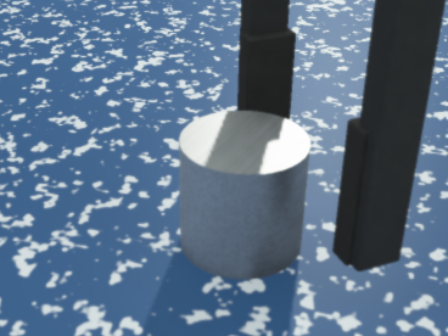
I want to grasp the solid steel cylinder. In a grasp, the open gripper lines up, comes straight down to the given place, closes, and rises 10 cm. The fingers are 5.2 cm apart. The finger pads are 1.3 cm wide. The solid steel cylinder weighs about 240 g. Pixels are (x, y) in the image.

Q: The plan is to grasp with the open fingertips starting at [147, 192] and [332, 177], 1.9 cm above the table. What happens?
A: It's held firmly, and lifts cleanly.
